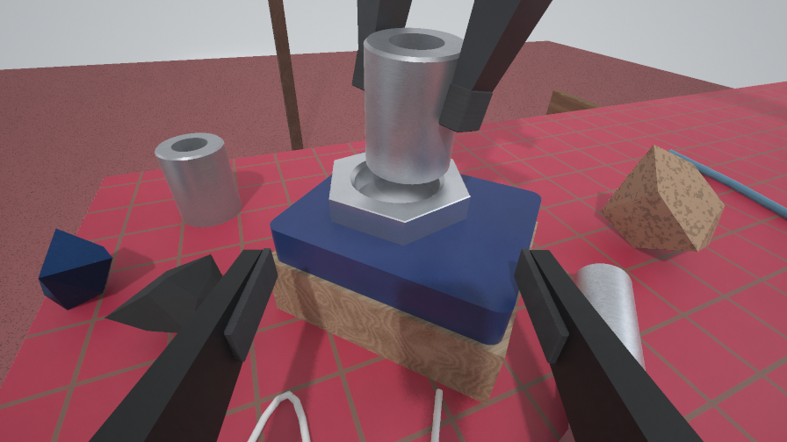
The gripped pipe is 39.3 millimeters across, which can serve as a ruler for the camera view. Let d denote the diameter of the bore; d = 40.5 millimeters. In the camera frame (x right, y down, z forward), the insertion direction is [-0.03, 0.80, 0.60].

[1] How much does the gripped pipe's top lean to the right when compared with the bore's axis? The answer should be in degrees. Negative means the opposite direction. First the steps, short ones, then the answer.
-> Lower end at (407, 159)
50 mm back along its center line: (416, 43)
If it were straight, that would be at (414, 40)
The difference has a component of 1.9 px to the right
At about 2.67 px/mm, that's 1.9 / 2.67 = 0.7 mm
Its top leans asin(0.7 / 50) = 1° that way, so its lower end points to the left
So: +1

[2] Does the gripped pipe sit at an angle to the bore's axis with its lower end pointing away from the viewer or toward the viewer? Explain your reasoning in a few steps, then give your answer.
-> Lower end at (407, 159)
50 mm back along its center line: (416, 43)
If it were straight, that would be at (414, 40)
The difference has a component of 2.4 px toward the viewer
At about 0.49 px/mm, that's 2.4 / 0.49 = 4.9 mm
Its top leans asin(4.9 / 50) = 6° that way, so its lower end points away from the viewer
So: Away

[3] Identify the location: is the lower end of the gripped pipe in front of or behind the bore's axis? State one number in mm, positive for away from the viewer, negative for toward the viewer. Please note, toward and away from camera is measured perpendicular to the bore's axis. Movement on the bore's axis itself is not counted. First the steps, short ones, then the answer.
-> Lower end at (407, 159), bore at (397, 176)
Gap along the axis ≈ 7.1 mm
Pushed straight in, it lands at (407, 172)
Its miss has a component of 4.4 px away from the viewer
Scale that way ≈ 1.04 px/mm
Offset = 4.4 / 1.04 = 4.2 mm
So: +4.2

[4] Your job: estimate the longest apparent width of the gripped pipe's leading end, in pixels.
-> 84 px

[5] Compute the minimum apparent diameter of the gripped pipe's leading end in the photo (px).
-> 46 px

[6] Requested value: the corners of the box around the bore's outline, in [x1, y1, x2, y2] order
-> [354, 157, 440, 200]

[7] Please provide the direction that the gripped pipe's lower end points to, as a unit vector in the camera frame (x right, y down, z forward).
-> [-0.04, 0.74, 0.68]

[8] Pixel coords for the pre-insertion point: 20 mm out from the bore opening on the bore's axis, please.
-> (399, 136)
